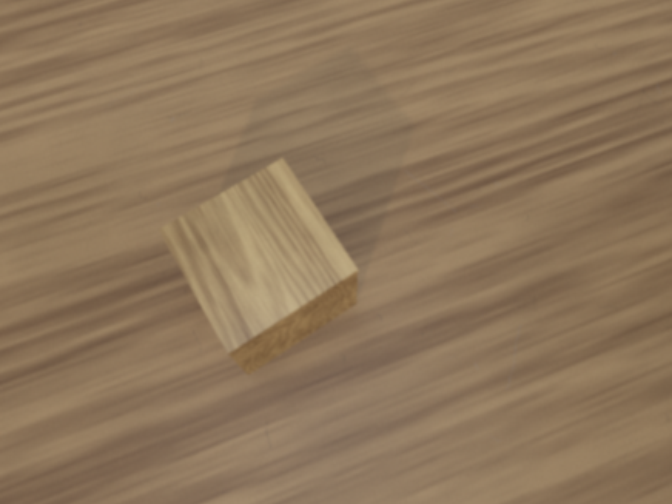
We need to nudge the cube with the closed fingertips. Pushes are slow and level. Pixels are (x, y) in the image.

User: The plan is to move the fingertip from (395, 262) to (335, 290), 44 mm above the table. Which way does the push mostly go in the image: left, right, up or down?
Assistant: left

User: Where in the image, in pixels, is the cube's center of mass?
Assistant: (265, 269)

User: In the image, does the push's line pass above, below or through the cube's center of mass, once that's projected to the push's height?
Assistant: Below it

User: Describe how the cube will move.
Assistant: It slides, and turns clockwise by about 15° (seen from above).
